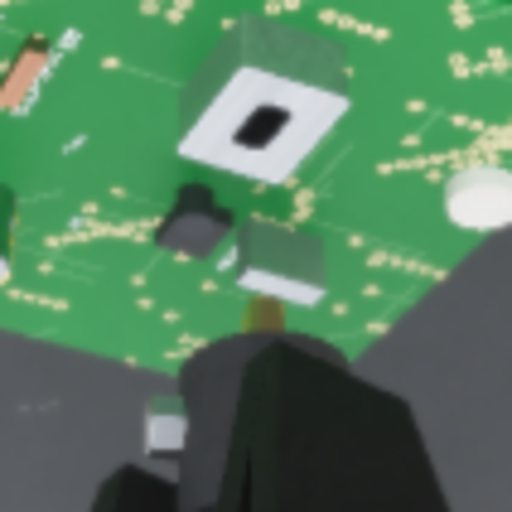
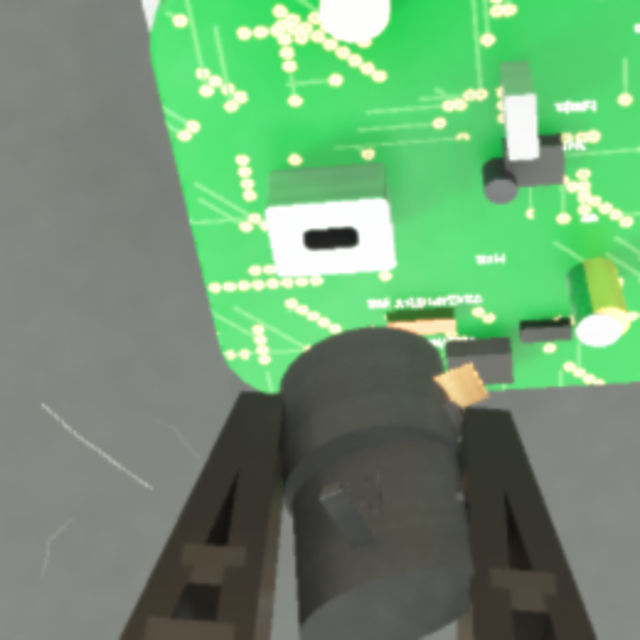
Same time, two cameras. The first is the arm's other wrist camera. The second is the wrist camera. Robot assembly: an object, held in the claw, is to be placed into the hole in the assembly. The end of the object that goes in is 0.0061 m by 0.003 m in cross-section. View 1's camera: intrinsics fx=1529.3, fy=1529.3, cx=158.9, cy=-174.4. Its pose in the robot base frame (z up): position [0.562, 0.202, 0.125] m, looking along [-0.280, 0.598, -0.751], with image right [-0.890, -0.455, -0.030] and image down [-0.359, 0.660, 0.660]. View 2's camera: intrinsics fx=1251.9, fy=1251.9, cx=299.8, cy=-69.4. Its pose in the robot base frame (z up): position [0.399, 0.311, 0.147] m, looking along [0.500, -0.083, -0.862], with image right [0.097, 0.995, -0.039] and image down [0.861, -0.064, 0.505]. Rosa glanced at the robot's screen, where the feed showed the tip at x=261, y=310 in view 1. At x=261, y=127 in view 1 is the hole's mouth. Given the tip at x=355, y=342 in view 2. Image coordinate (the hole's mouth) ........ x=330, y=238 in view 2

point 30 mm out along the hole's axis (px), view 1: x=269, y=440
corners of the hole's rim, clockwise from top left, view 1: x=261, y=102, x=294, y=112, x=261, y=151, x=229, y=141
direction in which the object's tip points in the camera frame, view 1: [0.01, -0.75, 0.67]
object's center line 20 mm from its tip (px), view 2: x=376, y=502
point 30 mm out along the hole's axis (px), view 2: x=325, y=459
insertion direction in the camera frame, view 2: [0.04, -0.50, 0.86]
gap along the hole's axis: 16.8 mm
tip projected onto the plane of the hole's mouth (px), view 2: x=355, y=229
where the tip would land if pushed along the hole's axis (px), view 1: x=257, y=149

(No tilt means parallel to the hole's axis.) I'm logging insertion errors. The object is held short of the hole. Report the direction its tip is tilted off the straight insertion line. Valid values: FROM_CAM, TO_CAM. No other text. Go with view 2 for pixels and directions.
FROM_CAM

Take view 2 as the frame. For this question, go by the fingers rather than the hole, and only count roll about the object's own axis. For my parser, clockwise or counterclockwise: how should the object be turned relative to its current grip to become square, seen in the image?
clockwise

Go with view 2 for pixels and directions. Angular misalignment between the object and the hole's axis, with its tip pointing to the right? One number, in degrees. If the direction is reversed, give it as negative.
-5

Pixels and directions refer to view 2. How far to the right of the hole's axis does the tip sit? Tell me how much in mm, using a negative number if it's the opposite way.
2.9

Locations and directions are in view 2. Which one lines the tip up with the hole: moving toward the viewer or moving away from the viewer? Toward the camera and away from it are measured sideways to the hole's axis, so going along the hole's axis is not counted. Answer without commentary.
away

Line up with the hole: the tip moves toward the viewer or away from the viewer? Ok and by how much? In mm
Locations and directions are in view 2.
1.6 mm away

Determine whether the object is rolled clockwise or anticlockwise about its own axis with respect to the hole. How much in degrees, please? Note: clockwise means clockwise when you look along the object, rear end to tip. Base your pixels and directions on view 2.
17° anticlockwise

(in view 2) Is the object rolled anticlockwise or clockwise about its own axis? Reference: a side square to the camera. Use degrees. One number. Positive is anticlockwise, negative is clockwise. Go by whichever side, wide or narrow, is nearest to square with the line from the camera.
19

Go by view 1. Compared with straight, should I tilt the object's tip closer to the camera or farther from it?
Farther from the camera.

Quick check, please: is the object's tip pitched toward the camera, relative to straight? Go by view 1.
Yes

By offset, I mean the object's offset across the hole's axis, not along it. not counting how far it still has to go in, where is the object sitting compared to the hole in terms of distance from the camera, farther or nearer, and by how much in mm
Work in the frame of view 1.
farther, 3.3 mm

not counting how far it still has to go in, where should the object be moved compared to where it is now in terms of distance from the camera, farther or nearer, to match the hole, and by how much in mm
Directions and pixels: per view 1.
nearer, 3.3 mm
